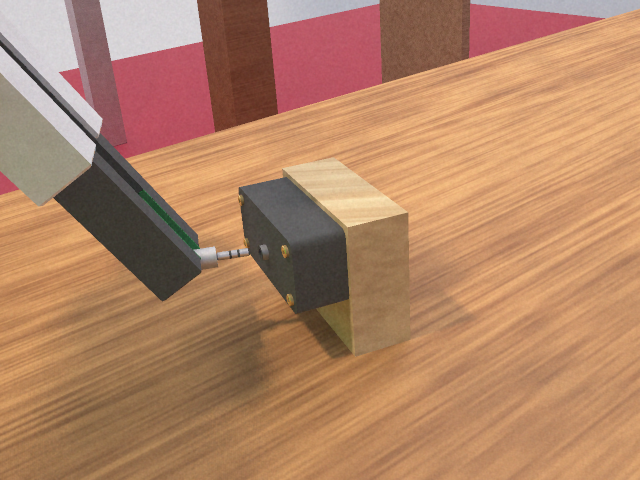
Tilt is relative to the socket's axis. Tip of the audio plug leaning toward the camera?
Yes
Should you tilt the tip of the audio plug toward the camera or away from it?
away
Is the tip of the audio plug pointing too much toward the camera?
Yes
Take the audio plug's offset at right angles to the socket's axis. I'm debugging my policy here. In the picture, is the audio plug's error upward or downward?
Upward
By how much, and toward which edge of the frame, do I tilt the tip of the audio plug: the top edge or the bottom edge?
5° toward the top edge
